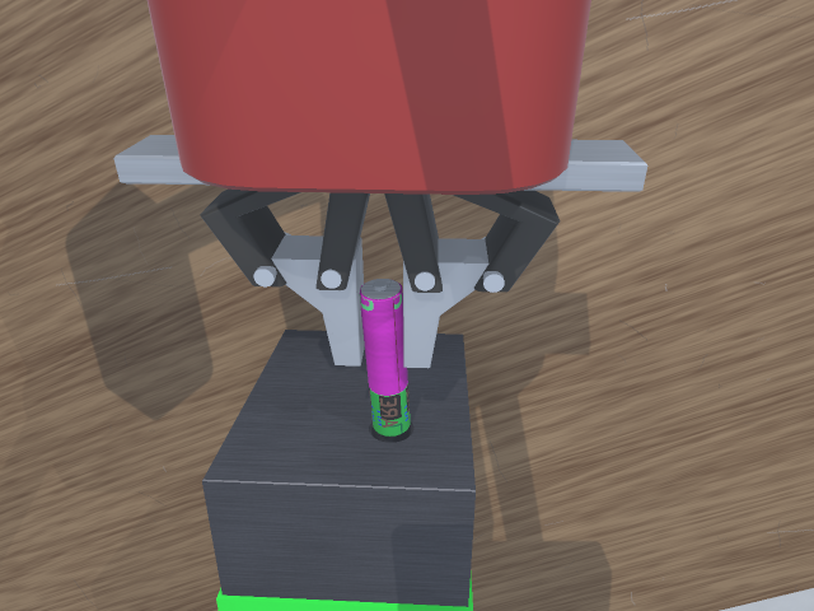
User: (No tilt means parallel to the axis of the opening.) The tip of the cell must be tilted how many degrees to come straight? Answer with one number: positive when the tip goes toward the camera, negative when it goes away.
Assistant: +8.2°
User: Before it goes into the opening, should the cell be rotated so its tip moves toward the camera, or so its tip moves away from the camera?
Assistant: It should be rotated so its tip moves toward the camera.
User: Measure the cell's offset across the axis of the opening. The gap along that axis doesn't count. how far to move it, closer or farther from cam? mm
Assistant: closer, 1.0 mm
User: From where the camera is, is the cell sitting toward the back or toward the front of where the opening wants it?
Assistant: back
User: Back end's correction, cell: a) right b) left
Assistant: a
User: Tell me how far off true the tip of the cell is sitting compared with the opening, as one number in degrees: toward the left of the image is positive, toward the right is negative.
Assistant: -3.0°
